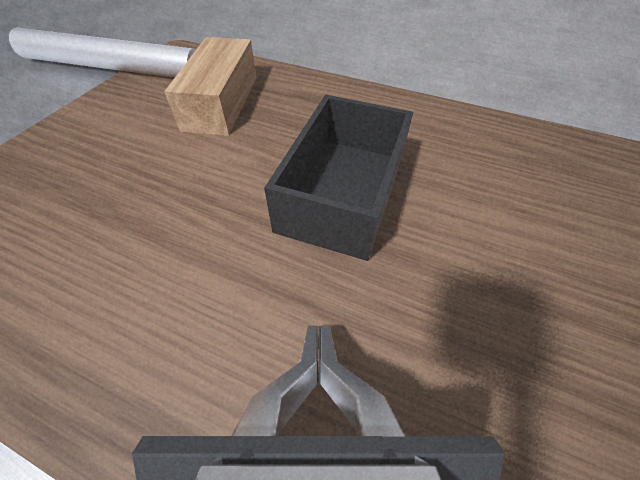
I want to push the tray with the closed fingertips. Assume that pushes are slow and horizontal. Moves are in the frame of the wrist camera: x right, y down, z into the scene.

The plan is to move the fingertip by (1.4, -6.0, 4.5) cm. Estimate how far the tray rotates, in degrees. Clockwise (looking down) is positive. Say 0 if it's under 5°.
0

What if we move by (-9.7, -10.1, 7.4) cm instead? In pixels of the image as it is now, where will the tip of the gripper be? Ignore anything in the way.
(178, 158)
